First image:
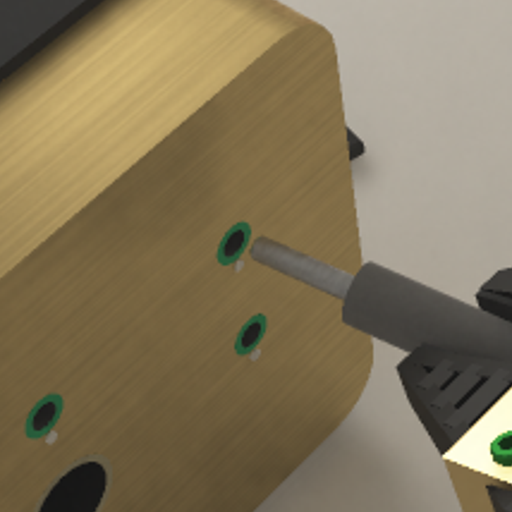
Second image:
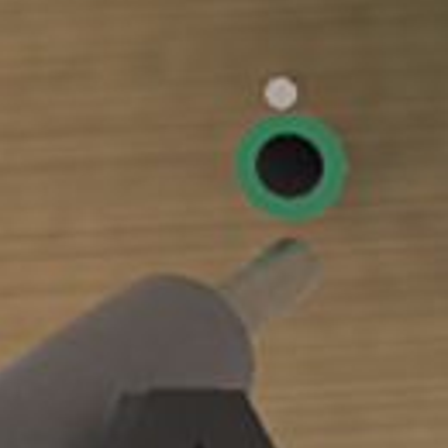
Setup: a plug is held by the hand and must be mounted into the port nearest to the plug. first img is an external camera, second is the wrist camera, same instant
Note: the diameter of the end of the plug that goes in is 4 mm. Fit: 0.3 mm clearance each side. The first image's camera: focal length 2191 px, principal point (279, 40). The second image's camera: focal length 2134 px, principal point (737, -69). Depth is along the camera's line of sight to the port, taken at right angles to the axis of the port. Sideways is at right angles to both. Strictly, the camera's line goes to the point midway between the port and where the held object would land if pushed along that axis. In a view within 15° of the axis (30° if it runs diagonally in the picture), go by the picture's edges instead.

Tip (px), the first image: (255, 246)
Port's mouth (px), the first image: (233, 243)
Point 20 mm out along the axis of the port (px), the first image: (331, 306)
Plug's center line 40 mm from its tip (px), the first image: (492, 352)
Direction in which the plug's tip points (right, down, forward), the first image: [-0.85, -0.34, 0.40]
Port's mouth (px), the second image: (289, 165)
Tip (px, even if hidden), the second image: (294, 264)
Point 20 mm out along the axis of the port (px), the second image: (218, 267)
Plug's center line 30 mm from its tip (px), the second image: (68, 437)
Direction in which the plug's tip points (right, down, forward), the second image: [0.19, -0.14, 0.97]
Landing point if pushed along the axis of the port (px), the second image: (313, 233)
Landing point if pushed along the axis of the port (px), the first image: (225, 227)
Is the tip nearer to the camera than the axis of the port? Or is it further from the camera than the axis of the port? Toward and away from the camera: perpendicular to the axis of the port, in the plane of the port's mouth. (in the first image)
Nearer
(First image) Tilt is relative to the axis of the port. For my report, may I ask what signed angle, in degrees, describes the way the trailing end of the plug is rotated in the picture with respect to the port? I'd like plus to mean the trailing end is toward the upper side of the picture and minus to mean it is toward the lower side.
+8°
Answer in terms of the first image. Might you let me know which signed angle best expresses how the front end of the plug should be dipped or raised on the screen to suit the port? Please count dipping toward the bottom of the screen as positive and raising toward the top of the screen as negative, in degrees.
-8°
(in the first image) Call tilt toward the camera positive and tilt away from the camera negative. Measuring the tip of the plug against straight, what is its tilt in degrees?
+8°
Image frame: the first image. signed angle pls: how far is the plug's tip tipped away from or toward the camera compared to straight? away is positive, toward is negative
-8°
